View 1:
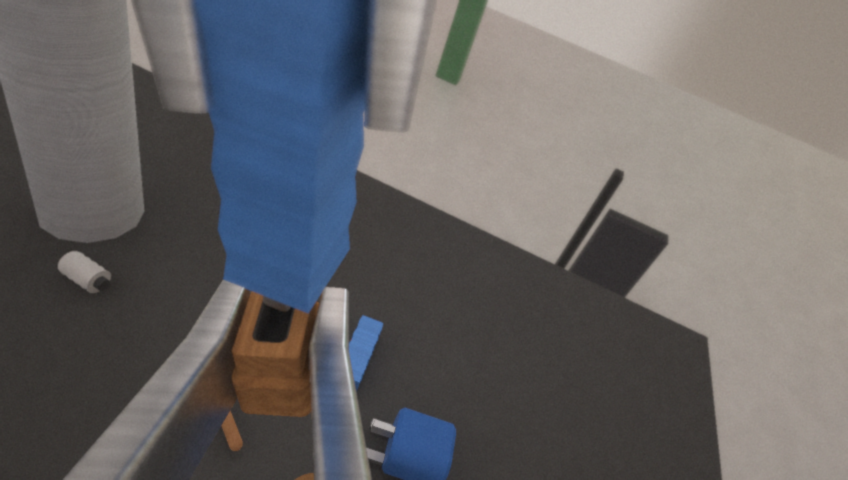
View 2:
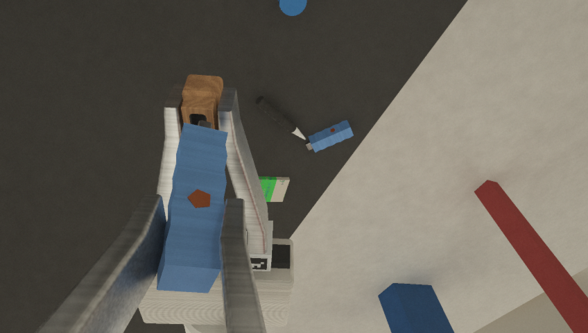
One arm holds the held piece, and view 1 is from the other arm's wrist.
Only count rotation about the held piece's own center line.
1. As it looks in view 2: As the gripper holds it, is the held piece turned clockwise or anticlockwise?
Clockwise
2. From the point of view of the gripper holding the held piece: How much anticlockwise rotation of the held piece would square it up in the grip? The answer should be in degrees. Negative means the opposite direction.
17
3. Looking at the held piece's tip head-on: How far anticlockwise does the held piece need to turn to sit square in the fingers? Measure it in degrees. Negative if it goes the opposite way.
-17
